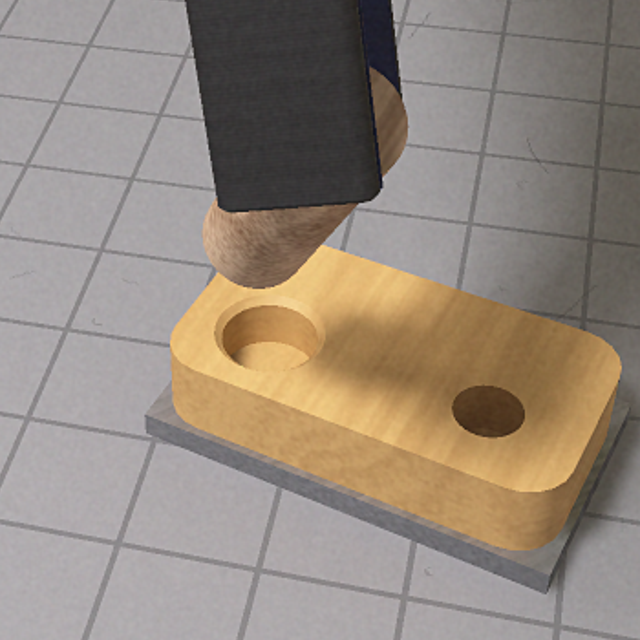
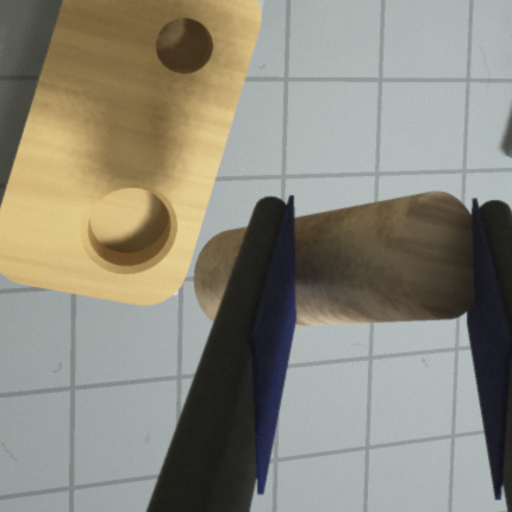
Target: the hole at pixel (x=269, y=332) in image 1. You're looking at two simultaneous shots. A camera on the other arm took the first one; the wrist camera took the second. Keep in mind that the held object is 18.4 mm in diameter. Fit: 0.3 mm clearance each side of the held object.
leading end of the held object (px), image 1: (255, 236)
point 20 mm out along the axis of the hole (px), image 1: (270, 255)
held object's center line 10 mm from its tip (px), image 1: (269, 218)
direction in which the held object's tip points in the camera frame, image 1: [-0.15, 0.28, 0.95]
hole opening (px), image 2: (129, 228)
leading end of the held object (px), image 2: (235, 278)
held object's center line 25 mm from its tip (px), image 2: (318, 268)
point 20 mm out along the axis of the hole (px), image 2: (129, 255)
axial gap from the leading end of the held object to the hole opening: 41.2 mm
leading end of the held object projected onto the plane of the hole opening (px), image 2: (214, 220)
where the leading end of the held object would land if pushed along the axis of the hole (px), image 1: (254, 404)

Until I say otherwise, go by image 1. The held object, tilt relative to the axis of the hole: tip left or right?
left

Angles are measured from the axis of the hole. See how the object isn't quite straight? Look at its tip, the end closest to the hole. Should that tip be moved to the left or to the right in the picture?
Right

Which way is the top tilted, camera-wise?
Toward the camera.

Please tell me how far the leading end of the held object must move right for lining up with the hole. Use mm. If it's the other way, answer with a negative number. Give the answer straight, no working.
2.8

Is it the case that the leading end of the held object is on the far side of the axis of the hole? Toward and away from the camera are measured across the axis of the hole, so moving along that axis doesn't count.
no

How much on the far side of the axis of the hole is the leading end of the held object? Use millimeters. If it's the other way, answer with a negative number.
-19.4
